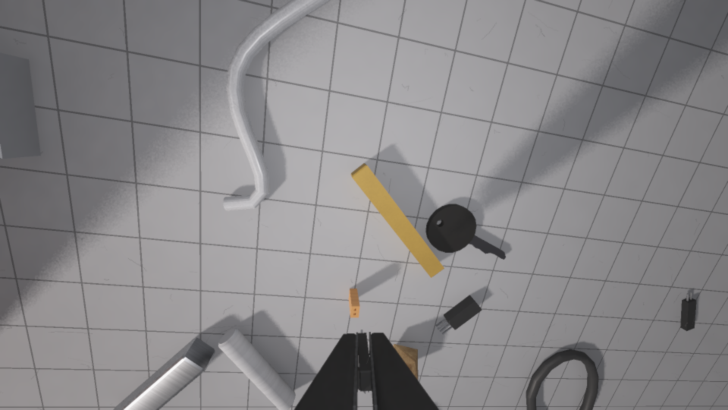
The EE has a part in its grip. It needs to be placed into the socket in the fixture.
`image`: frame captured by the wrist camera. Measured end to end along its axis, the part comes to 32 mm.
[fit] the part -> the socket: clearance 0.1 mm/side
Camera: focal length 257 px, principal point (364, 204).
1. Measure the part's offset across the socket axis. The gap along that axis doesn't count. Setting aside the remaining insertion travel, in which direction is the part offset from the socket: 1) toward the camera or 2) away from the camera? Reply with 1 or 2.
1
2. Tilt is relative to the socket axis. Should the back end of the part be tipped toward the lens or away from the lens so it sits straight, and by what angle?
Away from the lens, 19°
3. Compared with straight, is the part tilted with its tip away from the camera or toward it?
It's tilted with its tip away from the camera.
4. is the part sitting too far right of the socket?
yes
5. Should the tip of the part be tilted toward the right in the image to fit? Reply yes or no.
no
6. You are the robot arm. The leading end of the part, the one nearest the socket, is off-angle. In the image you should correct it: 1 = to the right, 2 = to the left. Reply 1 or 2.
2
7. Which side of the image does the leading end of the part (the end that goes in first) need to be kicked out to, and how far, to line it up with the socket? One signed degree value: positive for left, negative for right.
2°
